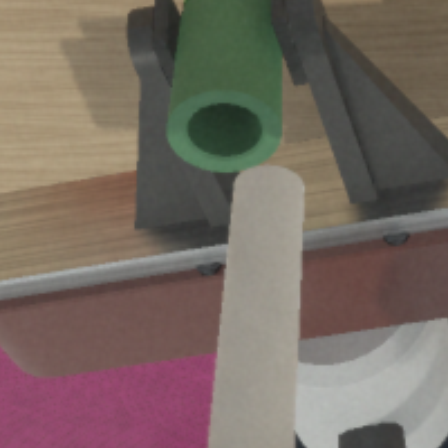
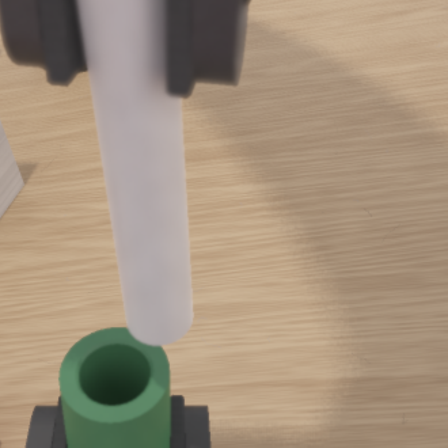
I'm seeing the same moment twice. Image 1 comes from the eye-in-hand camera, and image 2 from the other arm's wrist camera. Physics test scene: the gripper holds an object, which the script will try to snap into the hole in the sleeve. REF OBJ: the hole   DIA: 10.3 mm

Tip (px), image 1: (269, 187)
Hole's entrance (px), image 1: (224, 132)
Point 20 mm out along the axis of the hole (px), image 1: (216, 250)
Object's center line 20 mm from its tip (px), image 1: (259, 330)
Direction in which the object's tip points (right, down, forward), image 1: [0.02, -0.65, 0.76]
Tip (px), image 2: (159, 316)
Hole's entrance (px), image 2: (114, 371)
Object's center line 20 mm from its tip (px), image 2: (148, 205)
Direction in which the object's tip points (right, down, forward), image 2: [0.06, 0.82, 0.57]
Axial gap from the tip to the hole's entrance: 11.2 mm
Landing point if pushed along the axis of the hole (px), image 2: (160, 371)
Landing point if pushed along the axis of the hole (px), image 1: (270, 124)

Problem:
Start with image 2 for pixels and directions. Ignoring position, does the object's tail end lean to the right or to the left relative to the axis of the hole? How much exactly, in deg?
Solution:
3.6° left

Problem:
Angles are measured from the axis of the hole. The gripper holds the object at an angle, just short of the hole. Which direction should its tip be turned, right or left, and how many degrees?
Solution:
Left, 3.6 degrees

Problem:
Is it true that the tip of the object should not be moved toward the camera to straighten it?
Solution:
No

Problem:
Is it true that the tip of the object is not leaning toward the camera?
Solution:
Yes

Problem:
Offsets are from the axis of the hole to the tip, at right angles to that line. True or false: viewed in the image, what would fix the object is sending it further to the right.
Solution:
False

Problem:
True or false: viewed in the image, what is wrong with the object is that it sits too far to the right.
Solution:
True

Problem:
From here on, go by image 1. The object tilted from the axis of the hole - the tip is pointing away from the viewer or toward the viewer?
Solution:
Toward

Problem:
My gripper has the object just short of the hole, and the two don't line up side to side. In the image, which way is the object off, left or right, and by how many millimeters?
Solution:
Right, 6.2 mm

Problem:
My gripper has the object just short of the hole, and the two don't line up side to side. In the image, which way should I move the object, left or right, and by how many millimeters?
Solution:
Left, 6.2 mm
